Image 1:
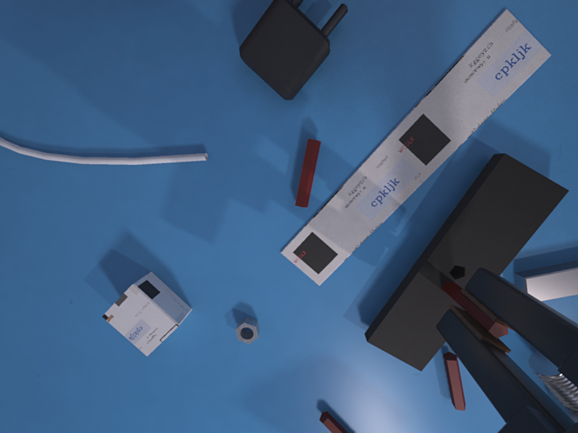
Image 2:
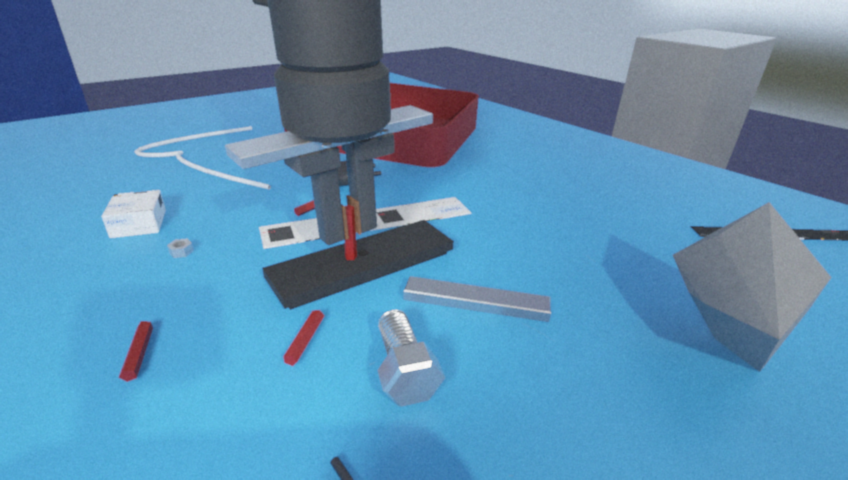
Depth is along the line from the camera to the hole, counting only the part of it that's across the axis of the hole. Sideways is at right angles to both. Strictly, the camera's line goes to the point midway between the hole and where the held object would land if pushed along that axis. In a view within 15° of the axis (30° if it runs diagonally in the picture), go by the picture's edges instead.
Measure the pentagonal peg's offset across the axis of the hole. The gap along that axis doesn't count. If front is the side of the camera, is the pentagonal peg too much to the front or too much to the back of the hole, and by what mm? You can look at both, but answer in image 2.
Too much to the front, 4.8 mm.
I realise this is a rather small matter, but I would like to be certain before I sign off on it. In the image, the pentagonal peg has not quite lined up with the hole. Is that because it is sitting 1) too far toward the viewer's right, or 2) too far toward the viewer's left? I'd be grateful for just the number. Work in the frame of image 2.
2
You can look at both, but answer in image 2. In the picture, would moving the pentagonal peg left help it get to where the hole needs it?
No
